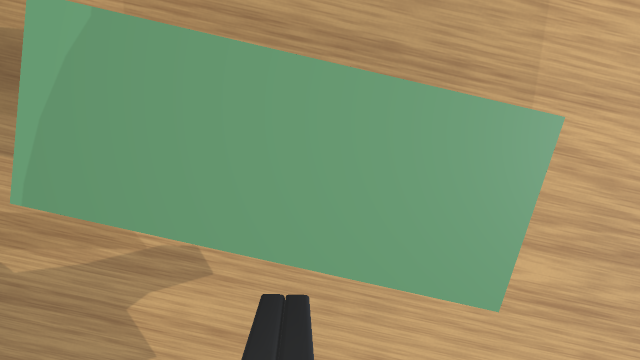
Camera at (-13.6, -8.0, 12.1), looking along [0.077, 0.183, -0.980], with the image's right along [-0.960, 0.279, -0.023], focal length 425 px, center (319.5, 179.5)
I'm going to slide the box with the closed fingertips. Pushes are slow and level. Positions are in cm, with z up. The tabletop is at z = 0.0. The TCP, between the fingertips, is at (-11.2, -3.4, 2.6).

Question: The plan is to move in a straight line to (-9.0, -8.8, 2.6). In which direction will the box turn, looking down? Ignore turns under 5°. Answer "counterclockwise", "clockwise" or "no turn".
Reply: clockwise
